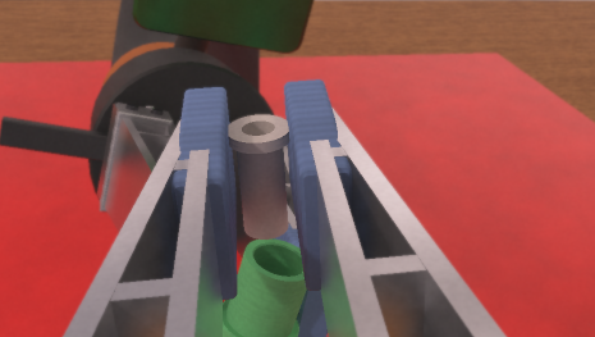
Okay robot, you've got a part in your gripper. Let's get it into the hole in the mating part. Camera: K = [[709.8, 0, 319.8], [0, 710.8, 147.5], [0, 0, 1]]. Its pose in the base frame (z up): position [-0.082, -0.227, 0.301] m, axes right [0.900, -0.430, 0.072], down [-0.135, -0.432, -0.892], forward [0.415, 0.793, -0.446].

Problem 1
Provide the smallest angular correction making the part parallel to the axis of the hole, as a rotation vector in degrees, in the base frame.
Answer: [5, 19, 0]
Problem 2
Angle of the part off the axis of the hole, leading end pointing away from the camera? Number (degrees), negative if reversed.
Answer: 6
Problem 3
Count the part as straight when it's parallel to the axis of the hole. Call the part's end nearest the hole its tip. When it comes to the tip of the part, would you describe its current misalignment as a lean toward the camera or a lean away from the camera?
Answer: Away
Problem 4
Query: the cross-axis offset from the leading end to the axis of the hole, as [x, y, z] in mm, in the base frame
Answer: [6.0, 2.0, -1.2]
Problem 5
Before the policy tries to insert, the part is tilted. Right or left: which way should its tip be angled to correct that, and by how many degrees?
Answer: Left, 18 degrees
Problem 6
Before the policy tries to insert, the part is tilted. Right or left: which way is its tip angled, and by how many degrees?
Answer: Right, 18 degrees
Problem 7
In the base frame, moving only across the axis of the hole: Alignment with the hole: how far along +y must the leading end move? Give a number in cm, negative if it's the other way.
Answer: 0.20
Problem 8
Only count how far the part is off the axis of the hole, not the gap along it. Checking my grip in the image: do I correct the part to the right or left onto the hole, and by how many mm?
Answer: Right, 4.2 mm
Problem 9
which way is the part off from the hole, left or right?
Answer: left
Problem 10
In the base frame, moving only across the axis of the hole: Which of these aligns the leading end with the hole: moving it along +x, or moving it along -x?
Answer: +x
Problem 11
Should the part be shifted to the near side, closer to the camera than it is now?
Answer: No
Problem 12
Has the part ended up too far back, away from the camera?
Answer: No
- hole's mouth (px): (279, 259)
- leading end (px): (266, 226)
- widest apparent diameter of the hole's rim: 53 px
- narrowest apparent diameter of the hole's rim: 29 px
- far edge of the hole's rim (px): (283, 245)
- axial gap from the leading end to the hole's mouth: 0.88 cm
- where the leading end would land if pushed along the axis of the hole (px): (254, 266)
